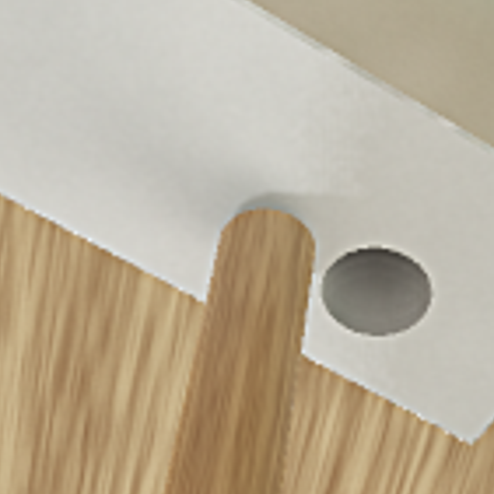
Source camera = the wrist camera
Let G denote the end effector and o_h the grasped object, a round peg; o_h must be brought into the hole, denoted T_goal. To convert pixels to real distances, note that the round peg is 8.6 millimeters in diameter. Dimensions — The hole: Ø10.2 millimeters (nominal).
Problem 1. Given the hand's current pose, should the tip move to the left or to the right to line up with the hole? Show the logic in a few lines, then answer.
Tip at (267, 246), hole at (376, 292)
Gap along the axis ≈ 2.2 mm
Pushed straight in, it lands at (270, 232)
Its miss has a component of 113.6 px to the left
Scale that way ≈ 11.08 px/mm
Offset = 113.6 / 11.08 = 10.3 mm
Answer: Right
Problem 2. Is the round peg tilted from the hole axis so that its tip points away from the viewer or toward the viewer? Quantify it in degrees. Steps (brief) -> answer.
If it were straight, the round peg would be seen about 37° from end-on
It's seen about 40° from end-on
Its back end leans 40 - 37 = 3° away from the viewer, so its tip points toward the viewer
Answer: Toward, 3°
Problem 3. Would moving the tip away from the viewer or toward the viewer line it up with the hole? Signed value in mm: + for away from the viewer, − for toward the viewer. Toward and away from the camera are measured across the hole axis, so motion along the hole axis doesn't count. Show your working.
Tip at (267, 246), hole at (376, 292)
Gap along the axis ≈ 2.2 mm
Pushed straight in, it lands at (270, 232)
Its miss has a component of 45.5 px toward the viewer
Scale that way ≈ 8.85 px/mm
Offset = 45.5 / 8.85 = 5.1 mm
Answer: 5.1
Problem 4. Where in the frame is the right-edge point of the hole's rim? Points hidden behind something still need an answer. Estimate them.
(431, 300)
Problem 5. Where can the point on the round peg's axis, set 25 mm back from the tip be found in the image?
(229, 456)
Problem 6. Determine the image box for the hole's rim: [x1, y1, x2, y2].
[320, 247, 431, 336]
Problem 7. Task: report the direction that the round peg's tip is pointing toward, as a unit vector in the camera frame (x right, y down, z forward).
[0.00, -0.55, 0.83]
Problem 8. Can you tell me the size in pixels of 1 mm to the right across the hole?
10.9
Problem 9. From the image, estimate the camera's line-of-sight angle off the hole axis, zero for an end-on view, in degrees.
38°
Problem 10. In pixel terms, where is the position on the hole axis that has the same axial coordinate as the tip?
(374, 307)
